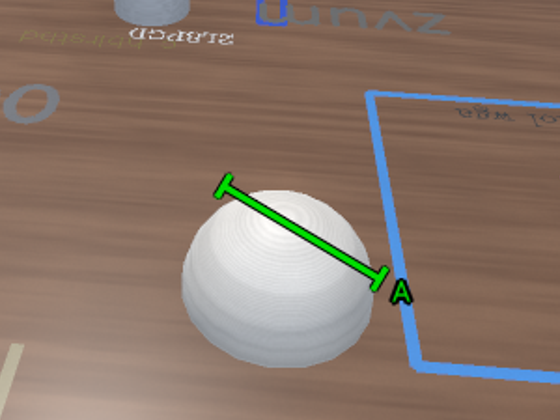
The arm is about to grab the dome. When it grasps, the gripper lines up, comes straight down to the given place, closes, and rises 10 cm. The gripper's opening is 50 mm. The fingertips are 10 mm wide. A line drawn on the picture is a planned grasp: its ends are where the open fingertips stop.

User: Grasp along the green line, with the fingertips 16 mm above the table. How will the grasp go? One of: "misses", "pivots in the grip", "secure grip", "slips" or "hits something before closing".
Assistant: slips
